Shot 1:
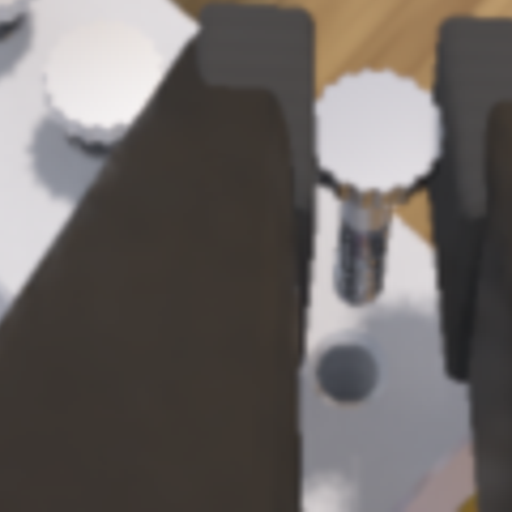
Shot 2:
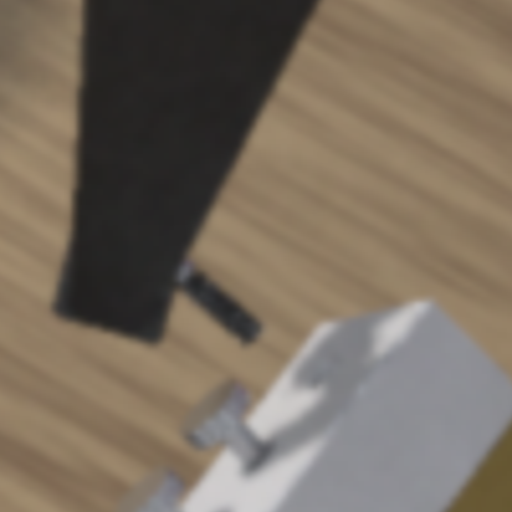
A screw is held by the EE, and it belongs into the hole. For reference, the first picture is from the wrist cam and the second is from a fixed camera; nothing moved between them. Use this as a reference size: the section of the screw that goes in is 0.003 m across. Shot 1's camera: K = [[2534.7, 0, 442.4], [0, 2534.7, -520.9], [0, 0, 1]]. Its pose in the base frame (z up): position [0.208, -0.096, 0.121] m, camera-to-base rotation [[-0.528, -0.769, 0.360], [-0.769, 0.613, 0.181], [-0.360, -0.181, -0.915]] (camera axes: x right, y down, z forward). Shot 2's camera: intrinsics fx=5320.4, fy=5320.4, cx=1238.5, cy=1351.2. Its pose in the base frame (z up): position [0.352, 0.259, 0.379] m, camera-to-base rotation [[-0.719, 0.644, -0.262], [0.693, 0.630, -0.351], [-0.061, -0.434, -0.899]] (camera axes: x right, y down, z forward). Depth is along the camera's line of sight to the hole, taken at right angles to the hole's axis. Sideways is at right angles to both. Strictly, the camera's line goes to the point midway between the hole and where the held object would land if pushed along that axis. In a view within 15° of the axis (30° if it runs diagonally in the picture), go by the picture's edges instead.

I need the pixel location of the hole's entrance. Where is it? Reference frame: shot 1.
(348, 369)
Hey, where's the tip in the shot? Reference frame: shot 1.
(357, 284)
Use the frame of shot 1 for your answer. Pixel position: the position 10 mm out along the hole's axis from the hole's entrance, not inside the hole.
(363, 297)
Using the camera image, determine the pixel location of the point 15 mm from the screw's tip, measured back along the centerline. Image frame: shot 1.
(373, 149)
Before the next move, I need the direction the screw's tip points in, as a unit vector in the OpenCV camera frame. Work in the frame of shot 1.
[-0.08, 0.70, 0.71]
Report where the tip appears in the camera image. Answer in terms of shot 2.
(254, 336)
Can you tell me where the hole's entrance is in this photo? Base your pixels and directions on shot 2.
(322, 372)
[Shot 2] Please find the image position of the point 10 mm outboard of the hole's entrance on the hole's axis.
(246, 296)
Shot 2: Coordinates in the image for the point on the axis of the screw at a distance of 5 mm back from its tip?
(213, 300)
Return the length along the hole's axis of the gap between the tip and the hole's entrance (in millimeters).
6.7 mm
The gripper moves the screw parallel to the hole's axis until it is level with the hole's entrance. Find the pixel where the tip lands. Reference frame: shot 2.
(304, 386)
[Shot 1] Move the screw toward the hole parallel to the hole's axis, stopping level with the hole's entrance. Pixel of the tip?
(348, 331)
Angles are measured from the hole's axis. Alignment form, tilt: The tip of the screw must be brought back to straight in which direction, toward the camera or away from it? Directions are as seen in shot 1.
The tip must be brought back 3° away from the camera.
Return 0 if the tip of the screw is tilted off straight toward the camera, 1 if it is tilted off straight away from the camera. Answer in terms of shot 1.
0
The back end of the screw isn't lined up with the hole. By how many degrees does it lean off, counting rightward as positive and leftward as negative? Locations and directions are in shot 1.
-2°
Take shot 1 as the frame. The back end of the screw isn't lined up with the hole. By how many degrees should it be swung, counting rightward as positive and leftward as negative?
+2°
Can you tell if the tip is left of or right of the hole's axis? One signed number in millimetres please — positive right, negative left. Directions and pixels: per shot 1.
-0.4
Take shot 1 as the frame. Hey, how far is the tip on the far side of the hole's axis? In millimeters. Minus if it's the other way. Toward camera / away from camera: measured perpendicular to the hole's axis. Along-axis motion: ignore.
+2.2
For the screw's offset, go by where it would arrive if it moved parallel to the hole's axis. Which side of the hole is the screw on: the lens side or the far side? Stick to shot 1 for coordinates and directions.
the far side
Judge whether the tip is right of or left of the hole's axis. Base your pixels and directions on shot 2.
left
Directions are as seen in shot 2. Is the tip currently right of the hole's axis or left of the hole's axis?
left
